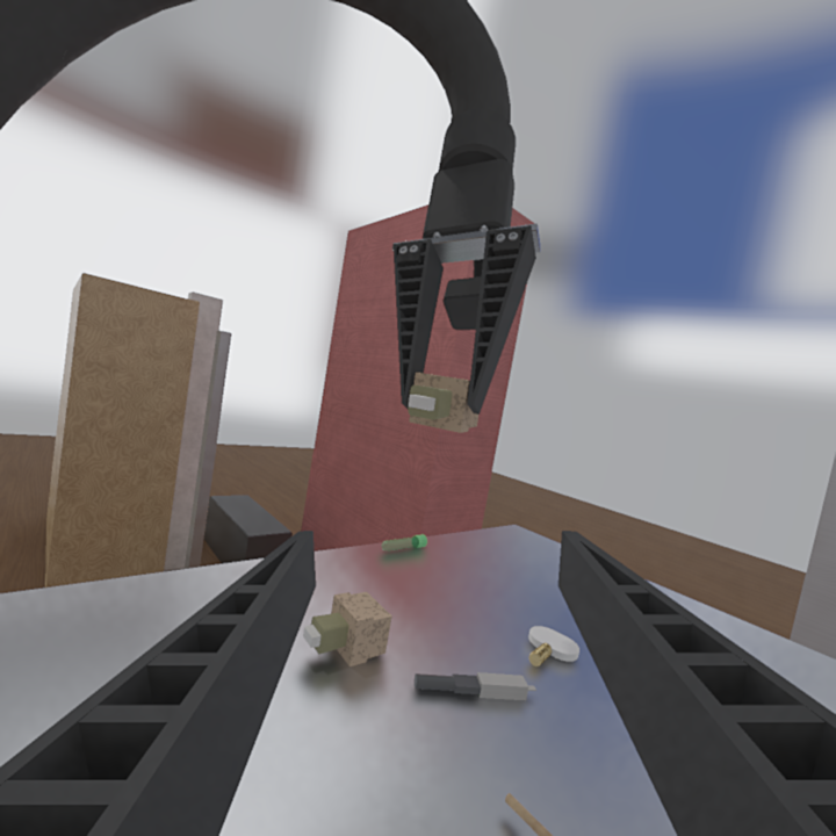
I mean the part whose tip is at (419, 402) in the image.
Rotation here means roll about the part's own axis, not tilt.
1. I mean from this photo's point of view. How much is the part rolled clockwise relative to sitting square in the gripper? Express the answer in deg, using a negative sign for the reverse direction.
8

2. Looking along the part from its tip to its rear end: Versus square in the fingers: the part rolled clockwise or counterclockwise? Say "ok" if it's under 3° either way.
clockwise
